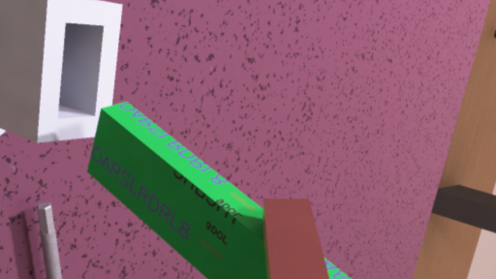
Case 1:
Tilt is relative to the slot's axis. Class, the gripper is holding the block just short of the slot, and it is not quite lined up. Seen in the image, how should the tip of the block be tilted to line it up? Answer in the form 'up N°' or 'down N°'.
down 18°

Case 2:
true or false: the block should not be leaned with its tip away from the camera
false

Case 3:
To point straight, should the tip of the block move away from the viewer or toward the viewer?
away

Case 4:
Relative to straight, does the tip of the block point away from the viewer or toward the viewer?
toward

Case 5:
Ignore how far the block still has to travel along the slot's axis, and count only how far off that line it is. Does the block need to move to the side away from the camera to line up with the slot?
No

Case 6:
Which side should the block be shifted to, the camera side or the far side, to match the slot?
The camera side, 4.7 mm.

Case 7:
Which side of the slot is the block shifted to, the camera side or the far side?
The far side, 4.7 mm.

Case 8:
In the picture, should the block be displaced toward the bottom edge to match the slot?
No

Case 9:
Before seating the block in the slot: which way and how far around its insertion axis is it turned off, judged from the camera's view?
counterclockwise 10°

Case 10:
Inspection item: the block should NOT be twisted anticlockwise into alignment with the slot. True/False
True
